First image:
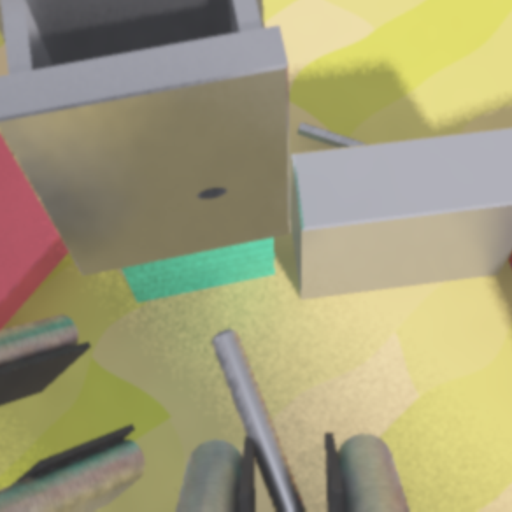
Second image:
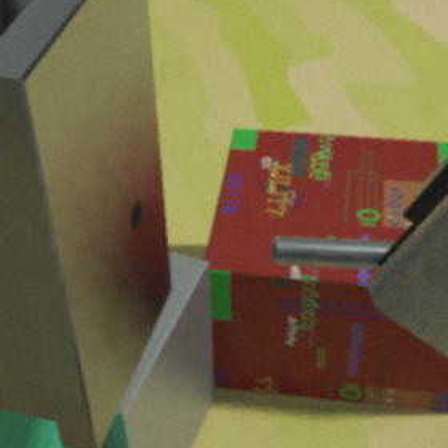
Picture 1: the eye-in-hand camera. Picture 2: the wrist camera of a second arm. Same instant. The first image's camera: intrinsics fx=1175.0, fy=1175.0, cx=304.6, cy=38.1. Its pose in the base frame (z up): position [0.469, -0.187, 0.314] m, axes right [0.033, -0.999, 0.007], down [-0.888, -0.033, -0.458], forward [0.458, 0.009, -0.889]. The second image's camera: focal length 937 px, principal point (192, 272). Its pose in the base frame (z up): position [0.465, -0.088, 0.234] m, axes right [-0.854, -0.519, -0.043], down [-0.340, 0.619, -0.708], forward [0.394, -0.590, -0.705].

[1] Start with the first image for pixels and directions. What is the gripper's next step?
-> Swing the held dowel's back end 10.5° left, pivoting on its tip. Move the held dowel 2.2 mm right. Then guide it straight in.
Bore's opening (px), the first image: (212, 193)
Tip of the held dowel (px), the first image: (222, 333)
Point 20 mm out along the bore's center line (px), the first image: (235, 319)
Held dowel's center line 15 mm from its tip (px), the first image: (260, 431)
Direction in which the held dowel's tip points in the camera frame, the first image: [-0.38, -0.82, 0.43]
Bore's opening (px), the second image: (136, 215)
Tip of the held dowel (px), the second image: (272, 250)
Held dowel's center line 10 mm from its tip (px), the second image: (342, 253)
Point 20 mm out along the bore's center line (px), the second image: (265, 238)
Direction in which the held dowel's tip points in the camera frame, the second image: [-0.99, -0.05, 0.12]
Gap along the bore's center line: 21.6 mm
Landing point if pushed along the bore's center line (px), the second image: (131, 224)
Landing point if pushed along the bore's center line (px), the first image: (198, 196)
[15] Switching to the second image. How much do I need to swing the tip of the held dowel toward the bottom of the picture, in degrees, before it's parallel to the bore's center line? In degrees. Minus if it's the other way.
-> -7.5
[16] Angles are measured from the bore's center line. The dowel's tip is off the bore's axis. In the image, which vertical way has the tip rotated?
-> Down
